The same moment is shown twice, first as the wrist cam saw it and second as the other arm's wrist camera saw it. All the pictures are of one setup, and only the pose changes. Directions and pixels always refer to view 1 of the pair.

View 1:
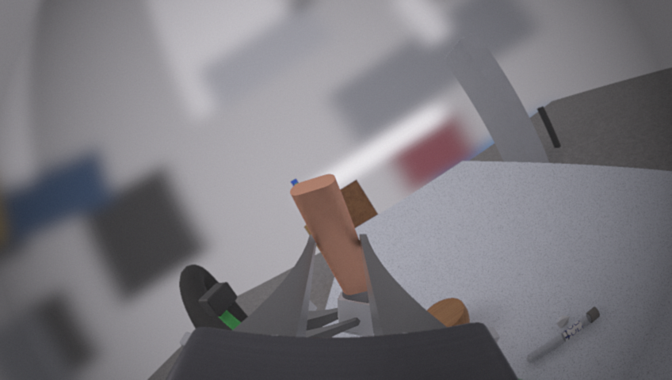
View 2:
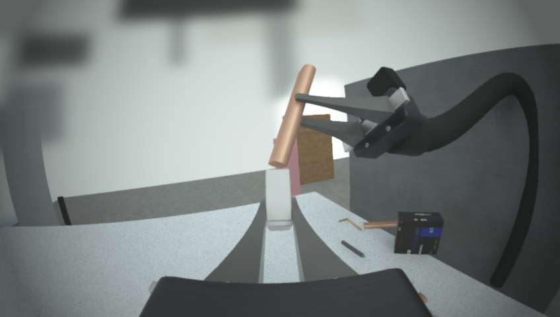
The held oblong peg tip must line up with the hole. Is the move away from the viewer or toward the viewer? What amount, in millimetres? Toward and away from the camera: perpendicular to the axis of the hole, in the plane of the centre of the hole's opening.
toward, 0.1 mm
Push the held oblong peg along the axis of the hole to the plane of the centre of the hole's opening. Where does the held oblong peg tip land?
(358, 295)

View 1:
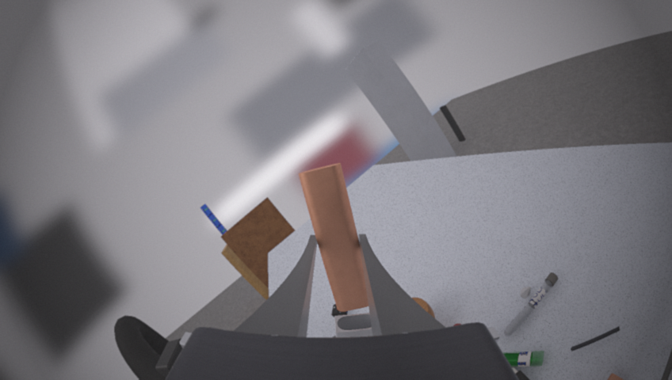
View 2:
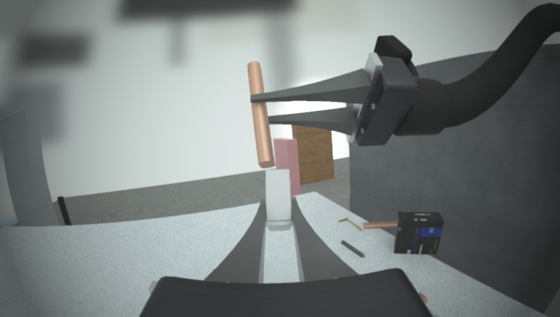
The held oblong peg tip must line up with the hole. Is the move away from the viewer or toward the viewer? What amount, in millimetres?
toward, 7.7 mm
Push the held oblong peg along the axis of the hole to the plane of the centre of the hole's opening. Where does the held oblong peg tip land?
(354, 314)

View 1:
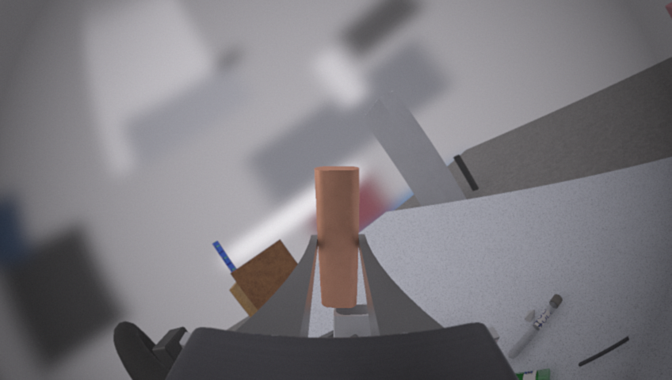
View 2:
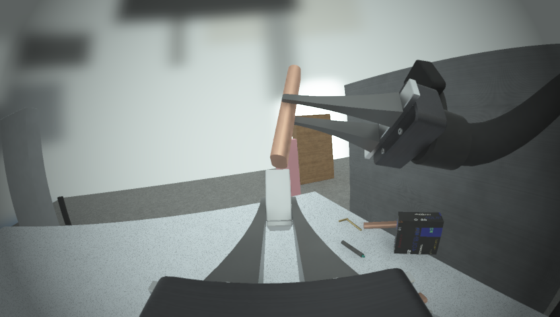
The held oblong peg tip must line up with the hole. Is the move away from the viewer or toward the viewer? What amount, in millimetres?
away, 1.6 mm
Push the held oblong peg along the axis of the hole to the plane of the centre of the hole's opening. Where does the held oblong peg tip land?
(339, 310)

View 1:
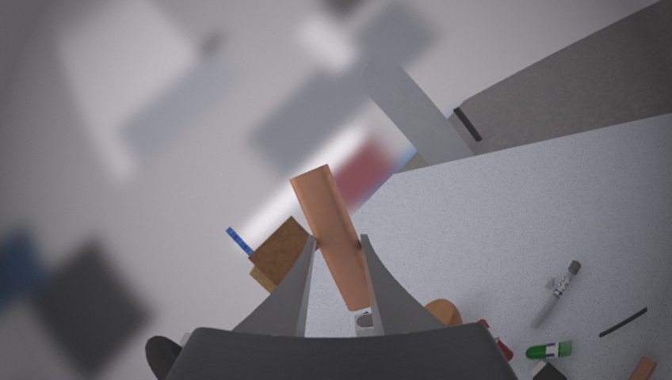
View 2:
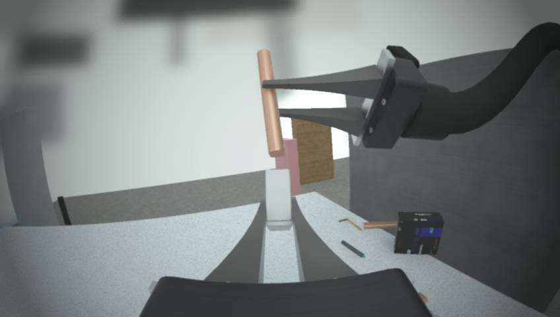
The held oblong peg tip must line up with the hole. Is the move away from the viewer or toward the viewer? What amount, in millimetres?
away, 0.3 mm
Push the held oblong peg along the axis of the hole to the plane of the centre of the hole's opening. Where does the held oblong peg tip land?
(367, 320)

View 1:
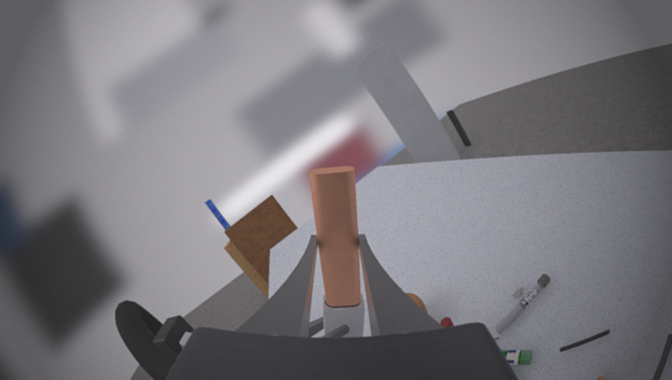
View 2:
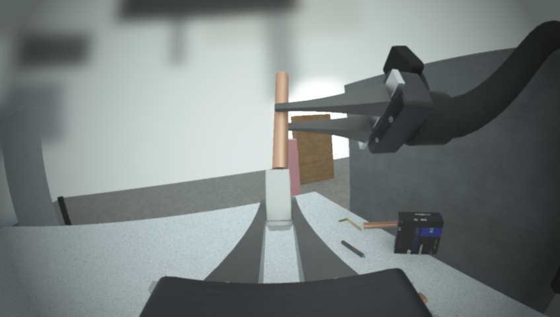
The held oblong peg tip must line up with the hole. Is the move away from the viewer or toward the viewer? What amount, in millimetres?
away, 2.2 mm
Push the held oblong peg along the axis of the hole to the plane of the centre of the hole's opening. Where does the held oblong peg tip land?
(343, 303)

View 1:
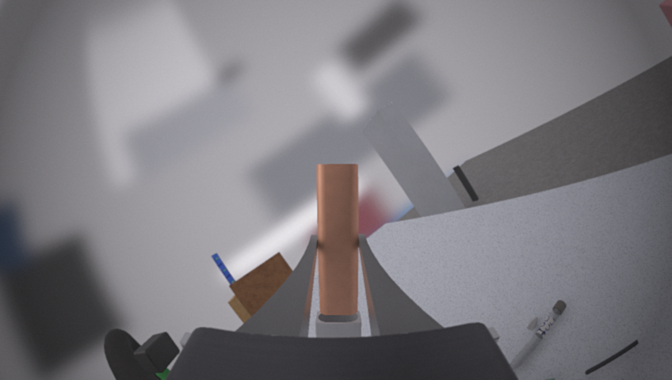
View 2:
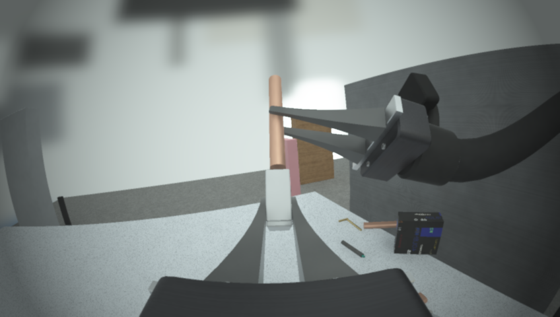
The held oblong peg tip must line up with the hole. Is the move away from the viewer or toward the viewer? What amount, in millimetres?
away, 0.3 mm
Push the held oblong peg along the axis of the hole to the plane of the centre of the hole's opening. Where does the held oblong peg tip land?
(338, 317)
